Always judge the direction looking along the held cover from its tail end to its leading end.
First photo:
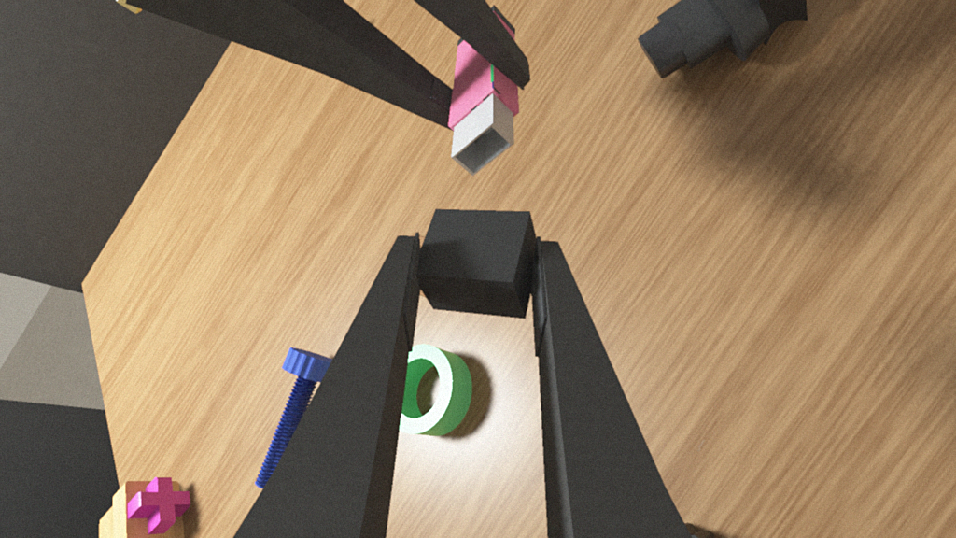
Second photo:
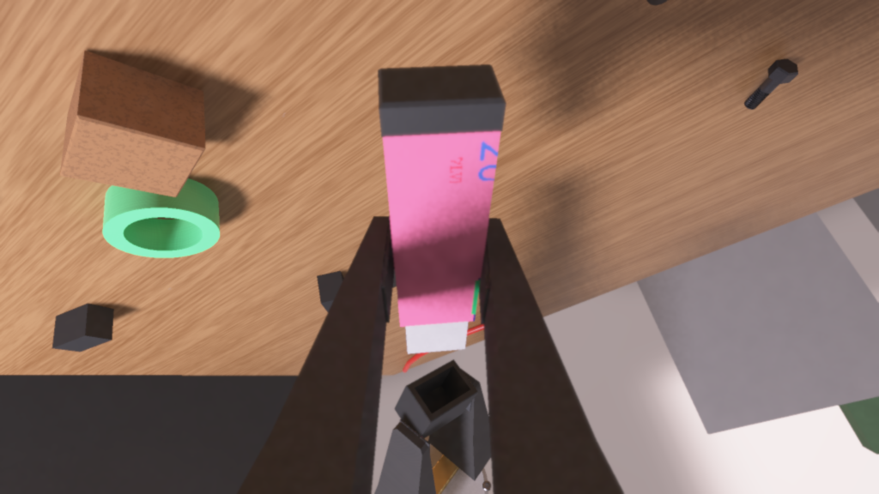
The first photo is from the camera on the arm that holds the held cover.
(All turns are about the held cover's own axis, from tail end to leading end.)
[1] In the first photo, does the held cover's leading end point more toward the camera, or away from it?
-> away
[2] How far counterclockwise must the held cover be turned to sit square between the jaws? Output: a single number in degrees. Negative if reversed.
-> -16
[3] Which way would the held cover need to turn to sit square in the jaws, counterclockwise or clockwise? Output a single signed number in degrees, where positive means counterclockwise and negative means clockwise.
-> -16
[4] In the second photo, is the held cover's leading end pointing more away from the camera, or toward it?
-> toward
